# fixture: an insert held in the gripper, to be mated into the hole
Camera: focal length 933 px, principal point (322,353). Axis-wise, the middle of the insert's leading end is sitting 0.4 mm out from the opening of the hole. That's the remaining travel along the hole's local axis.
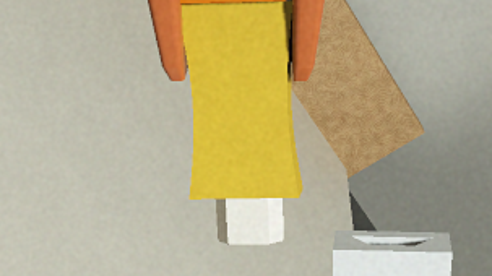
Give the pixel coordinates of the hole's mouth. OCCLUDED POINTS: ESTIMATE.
(392,241)
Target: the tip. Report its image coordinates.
(249,242)
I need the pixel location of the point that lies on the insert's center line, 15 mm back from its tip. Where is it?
(243,113)
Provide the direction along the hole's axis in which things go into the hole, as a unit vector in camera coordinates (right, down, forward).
[0.00, 0.89, 0.45]
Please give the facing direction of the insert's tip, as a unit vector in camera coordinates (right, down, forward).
[0.02, 0.94, 0.33]
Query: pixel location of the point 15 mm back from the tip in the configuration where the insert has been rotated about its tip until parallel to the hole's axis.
(245,116)
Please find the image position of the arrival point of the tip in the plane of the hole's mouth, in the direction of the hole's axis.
(250,245)
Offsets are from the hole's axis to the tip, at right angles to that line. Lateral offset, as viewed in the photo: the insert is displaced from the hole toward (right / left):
Left
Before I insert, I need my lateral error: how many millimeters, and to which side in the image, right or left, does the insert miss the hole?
17.1 mm, left
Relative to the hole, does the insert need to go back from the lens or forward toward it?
Back from the lens, 1.7 mm.
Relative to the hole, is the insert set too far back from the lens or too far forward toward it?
Too far forward toward the lens, 1.7 mm.
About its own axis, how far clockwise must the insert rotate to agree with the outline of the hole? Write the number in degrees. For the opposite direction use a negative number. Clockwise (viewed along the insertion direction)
+1
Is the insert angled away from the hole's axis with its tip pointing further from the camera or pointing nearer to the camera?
Nearer
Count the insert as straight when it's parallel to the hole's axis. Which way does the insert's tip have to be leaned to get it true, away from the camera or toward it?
Away
